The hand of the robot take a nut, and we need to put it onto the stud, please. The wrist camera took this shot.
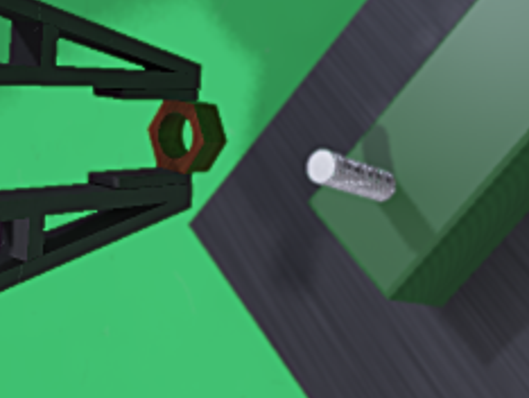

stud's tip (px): (321, 166)
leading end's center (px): (199, 134)
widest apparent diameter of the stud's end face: 33 px
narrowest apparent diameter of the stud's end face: 27 px
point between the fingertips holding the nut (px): (181, 134)
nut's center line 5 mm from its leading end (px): (175, 135)
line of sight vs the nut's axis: 43 degrees
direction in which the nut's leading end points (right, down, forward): [0.64, 0.04, 0.77]
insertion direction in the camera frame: [0.61, 0.26, 0.75]
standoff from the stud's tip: 37.8 mm
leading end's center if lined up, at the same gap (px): (177, 120)
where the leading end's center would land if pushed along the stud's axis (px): (342, 179)
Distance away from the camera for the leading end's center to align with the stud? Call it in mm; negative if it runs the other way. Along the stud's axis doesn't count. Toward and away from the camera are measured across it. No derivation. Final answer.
+5.1
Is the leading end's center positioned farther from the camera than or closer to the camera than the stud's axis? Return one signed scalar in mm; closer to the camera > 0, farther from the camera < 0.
+5.1
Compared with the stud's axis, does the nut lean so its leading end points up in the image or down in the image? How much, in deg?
13 degrees up
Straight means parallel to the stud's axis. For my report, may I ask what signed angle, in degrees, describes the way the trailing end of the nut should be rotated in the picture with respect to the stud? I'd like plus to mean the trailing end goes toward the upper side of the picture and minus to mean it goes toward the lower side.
+13°
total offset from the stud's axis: 5.2 mm
